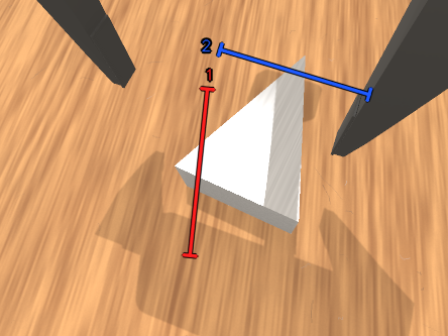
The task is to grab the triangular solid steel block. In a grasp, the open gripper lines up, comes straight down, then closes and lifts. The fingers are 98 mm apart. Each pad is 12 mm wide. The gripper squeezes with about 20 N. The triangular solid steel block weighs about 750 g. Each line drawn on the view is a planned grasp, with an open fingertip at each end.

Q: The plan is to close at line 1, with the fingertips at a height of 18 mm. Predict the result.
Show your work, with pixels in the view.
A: Open fingertips: (189, 255) and (207, 89)
Way in: clear.
The fingers overlap it by 13 mm from their tips.
They meet a corner or a slope.
That's too steep for friction to hold.
Answer: It slips out of the fingers as they lift.
